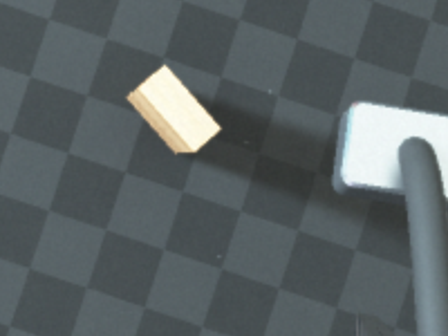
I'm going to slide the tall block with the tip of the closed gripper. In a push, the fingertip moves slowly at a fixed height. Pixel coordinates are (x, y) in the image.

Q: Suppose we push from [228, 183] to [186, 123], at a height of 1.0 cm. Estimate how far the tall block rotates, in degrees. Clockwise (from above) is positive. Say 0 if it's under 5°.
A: -14
